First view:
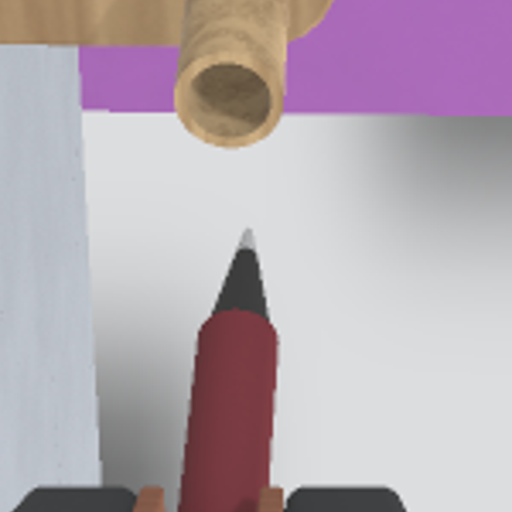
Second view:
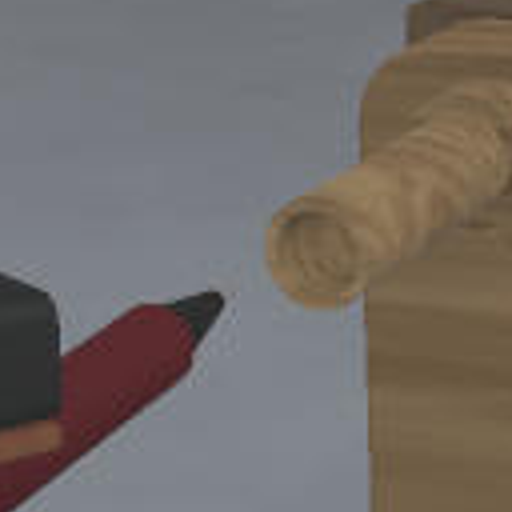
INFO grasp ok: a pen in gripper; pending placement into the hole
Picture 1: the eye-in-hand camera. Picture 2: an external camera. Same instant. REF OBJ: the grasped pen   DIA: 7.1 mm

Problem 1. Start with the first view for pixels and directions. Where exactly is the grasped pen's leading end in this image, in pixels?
(248, 230)

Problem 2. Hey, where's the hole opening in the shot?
(228, 101)

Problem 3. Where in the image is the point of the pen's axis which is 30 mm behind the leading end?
(227, 459)

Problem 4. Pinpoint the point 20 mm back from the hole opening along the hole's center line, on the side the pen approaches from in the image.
(218, 219)

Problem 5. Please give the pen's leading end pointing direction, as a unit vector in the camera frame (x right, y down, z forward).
[0.03, -0.74, 0.67]

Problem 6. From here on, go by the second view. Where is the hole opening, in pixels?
(317, 254)

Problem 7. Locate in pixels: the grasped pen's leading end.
(232, 288)

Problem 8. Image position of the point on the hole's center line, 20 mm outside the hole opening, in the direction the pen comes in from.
(219, 317)

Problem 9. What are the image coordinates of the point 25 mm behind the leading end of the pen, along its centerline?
(100, 385)

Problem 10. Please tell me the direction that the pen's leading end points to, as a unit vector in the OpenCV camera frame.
[0.31, -0.27, 0.91]

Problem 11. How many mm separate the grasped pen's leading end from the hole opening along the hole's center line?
20 mm

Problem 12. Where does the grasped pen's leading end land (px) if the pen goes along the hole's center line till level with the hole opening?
(329, 227)

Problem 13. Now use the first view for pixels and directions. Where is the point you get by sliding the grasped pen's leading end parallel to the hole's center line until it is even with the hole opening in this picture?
(256, 112)

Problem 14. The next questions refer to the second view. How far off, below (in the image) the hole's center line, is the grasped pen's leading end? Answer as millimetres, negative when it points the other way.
-3

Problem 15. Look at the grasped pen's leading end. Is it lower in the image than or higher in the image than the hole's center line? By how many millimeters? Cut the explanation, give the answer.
Higher, 3 mm
